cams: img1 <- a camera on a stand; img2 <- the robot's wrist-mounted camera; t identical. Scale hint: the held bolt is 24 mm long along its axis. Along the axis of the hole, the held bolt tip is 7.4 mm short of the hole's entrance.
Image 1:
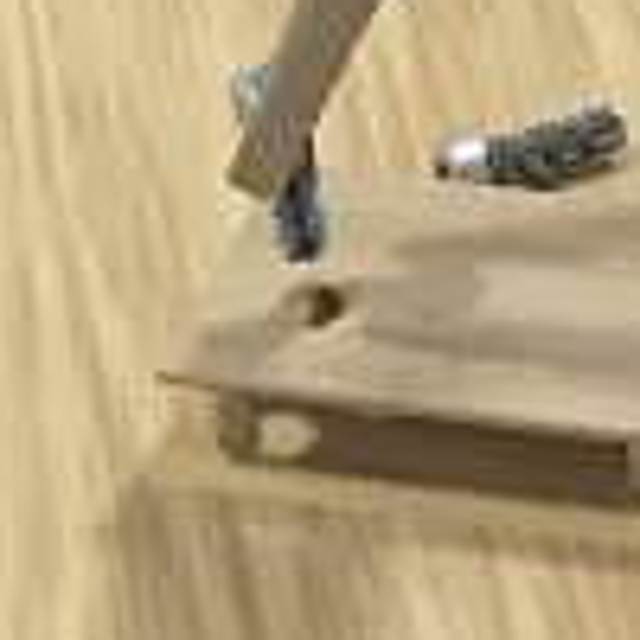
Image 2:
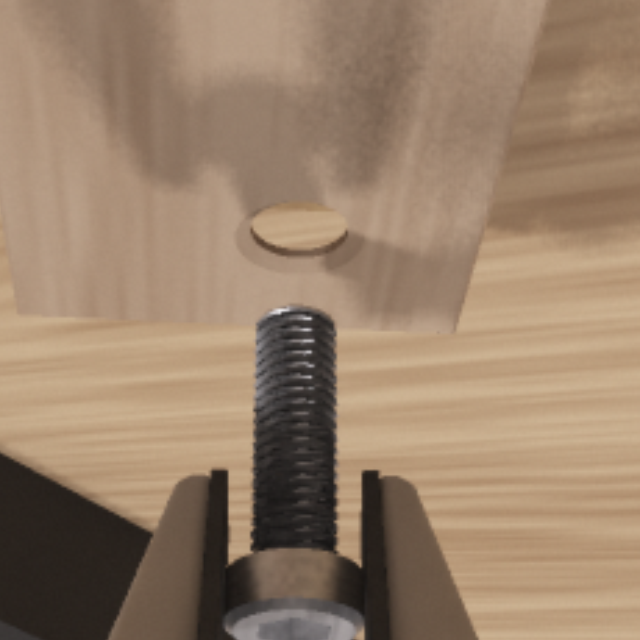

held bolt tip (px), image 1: [304, 247]
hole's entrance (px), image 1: [314, 300]
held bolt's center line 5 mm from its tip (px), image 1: [297, 211]
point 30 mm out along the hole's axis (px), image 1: [275, 83]
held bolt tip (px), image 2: [295, 324]
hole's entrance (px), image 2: [299, 239]
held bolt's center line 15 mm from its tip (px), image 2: [294, 513]
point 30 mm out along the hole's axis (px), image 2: [294, 618]
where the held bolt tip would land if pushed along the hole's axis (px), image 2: [297, 240]
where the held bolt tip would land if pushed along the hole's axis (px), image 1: [313, 299]
